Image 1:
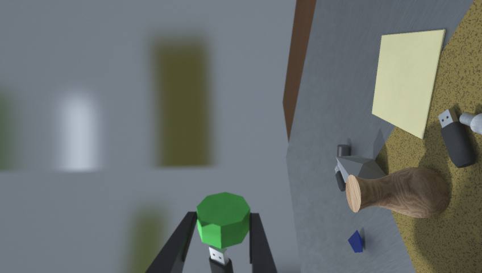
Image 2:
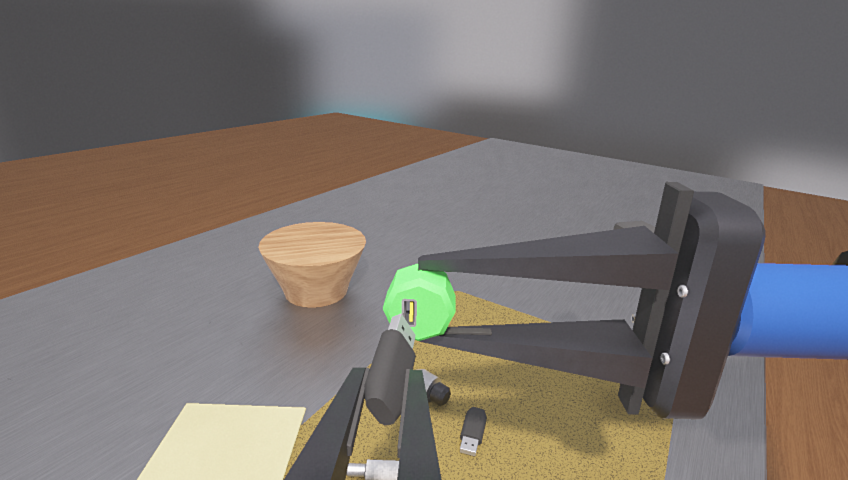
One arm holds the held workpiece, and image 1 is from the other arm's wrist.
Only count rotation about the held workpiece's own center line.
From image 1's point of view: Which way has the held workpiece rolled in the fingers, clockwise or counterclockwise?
Clockwise
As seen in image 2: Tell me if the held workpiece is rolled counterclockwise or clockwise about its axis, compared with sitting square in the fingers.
Counterclockwise
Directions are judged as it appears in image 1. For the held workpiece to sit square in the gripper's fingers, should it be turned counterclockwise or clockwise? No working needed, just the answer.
Counterclockwise
